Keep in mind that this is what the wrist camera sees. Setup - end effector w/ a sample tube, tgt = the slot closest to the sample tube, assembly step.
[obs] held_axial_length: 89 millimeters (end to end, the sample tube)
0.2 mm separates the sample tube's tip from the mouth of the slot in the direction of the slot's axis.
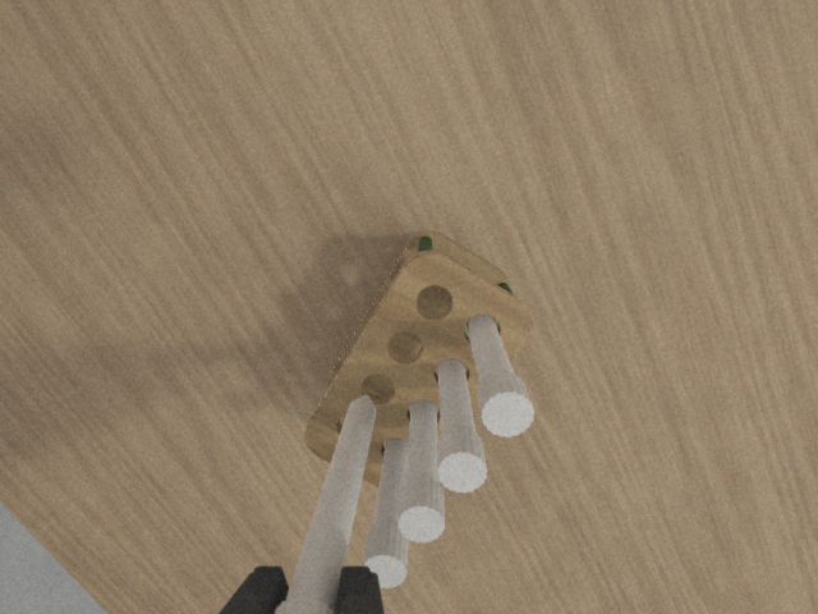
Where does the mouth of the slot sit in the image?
(378,389)
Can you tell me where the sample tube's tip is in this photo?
(365,397)
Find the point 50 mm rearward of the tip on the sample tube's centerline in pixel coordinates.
(337,503)
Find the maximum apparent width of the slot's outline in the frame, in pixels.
34 px
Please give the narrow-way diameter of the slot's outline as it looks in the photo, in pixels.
30 px
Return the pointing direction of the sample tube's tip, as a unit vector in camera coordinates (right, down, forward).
[0.05, -0.32, 0.95]
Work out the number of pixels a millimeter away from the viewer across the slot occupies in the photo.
2.5
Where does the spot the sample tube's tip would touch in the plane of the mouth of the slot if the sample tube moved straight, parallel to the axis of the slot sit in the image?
(366,397)
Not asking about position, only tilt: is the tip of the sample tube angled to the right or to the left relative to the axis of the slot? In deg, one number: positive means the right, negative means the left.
0
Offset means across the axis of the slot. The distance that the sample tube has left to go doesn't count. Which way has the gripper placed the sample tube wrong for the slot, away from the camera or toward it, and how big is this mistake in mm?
Away from the camera, 4.2 mm.
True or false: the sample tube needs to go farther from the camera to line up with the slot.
False
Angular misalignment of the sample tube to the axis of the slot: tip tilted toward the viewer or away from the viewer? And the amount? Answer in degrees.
0°
